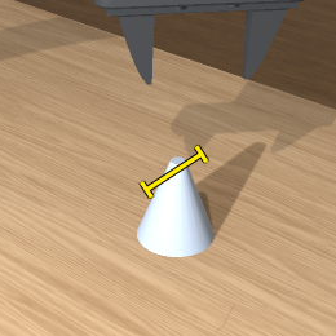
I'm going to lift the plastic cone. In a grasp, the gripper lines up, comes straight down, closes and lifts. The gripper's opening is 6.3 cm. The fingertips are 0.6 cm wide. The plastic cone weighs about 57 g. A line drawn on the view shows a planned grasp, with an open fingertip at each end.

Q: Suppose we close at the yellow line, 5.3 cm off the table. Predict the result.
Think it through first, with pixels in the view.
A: Open fingertips: (146, 189) and (201, 154)
Way in: clear.
The fingers overlap it by 0.8 cm from their tips.
Width at the pads: 1.6 cm
Once gripped, the pads press on it about 20° from head-on.
Weight: about 57 g
Center of mass: (176, 212), 0.1 cm horizontally from the middle of where it's gripped
The pads can hold that.
Answer: It's held firmly, and lifts cleanly.
